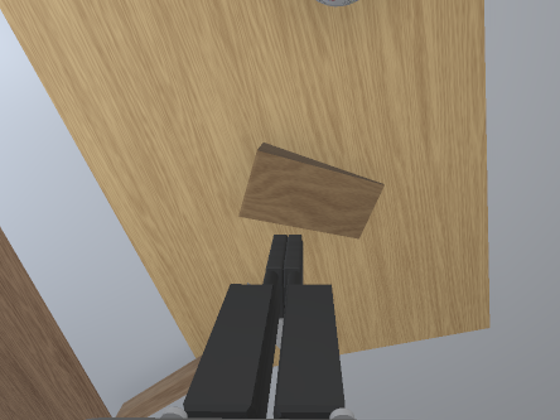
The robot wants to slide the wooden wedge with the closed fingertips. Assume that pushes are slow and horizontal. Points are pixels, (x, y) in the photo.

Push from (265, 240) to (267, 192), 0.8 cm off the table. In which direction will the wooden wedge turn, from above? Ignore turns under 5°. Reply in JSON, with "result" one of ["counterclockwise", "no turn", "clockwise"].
{"result": "clockwise"}
